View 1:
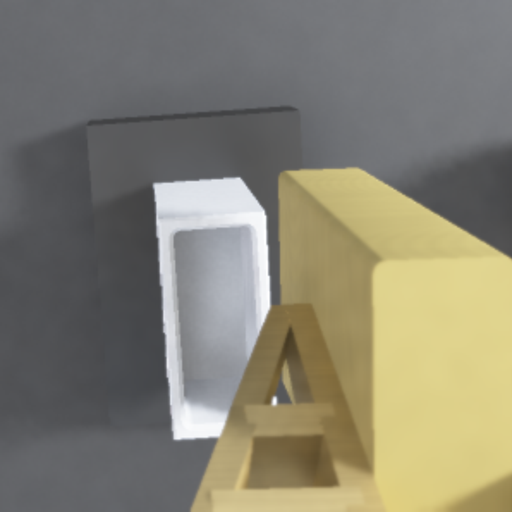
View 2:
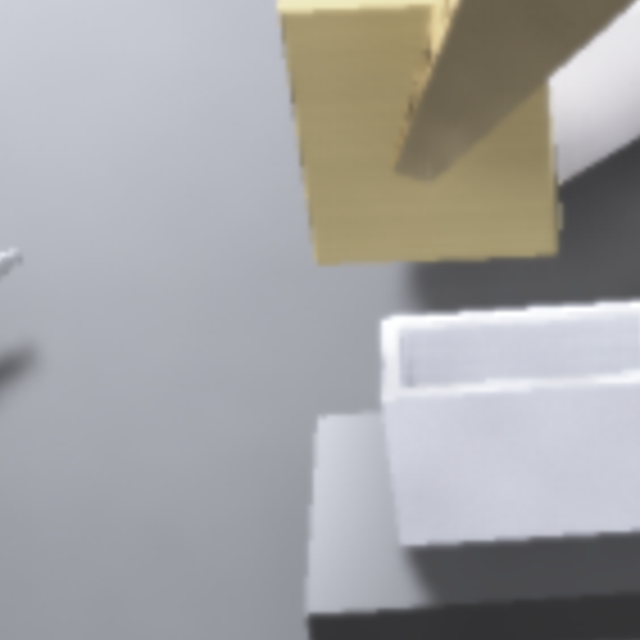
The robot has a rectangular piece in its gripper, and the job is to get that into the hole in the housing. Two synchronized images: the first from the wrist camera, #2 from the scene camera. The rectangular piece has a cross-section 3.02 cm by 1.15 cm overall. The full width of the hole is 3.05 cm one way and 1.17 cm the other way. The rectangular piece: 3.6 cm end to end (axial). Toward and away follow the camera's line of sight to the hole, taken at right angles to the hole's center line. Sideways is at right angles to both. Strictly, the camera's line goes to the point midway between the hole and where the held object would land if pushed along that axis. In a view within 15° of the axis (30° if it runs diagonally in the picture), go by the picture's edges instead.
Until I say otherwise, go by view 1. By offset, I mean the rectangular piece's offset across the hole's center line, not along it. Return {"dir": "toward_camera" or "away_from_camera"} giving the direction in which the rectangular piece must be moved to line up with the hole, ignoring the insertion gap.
{"dir": "away_from_camera"}

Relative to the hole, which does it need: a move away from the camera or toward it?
away

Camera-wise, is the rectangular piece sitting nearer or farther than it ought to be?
nearer

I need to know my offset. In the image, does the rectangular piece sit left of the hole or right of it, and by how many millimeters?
Right of it, 16.5 mm

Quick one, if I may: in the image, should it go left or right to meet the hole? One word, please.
left

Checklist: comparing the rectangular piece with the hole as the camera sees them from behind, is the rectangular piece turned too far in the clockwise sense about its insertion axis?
Yes
